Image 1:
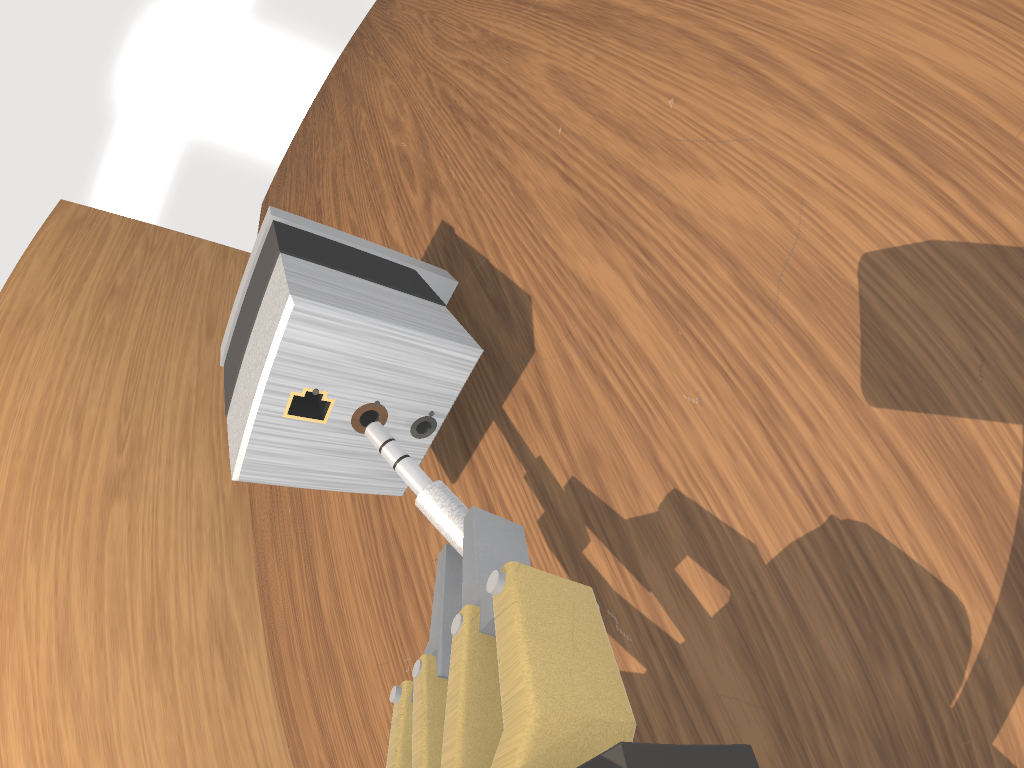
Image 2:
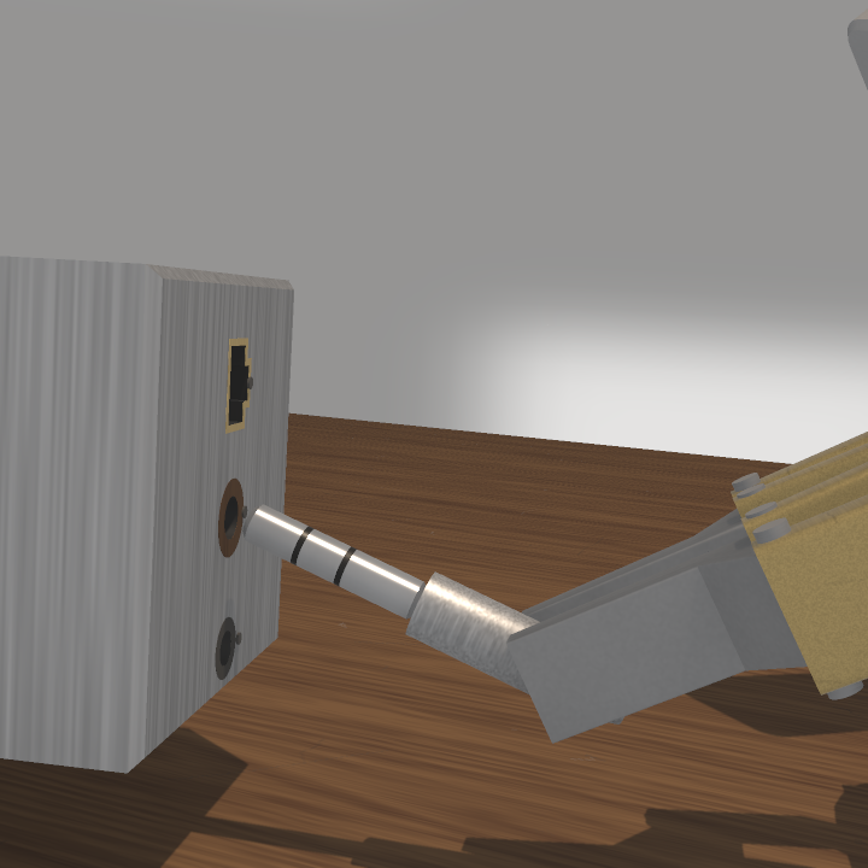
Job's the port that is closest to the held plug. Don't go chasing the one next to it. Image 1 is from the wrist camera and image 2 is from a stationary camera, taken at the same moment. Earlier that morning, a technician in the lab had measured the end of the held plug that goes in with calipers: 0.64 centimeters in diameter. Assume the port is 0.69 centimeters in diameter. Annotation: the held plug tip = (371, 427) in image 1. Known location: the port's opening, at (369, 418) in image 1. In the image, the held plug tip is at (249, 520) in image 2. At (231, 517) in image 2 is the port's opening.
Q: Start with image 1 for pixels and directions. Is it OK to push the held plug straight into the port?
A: No. Tilt the held plug's rear end 14° left and 15° closer to the camera, pivoting on its leading end. Shift the held plug 1 mm right and 1 mm closer to the camera. Then guide it straight in.
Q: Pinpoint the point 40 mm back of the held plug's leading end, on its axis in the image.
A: (451, 517)
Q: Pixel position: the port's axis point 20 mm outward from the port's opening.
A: (388, 459)
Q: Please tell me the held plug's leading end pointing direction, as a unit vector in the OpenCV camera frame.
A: [-0.69, -0.60, 0.40]
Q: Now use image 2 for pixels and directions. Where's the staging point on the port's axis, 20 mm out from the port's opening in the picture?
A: (354, 528)
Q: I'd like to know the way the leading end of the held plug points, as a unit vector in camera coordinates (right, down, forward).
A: [-0.90, -0.42, 0.13]
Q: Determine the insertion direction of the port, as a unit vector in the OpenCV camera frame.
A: [-0.99, -0.07, 0.15]
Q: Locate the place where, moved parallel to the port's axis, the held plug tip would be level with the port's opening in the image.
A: (229, 518)
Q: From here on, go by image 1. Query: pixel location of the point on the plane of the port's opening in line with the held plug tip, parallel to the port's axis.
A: (368, 420)
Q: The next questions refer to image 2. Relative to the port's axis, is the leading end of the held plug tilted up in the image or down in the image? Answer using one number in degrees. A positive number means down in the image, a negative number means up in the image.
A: -20
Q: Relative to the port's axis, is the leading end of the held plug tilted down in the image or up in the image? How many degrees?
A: up, 20°
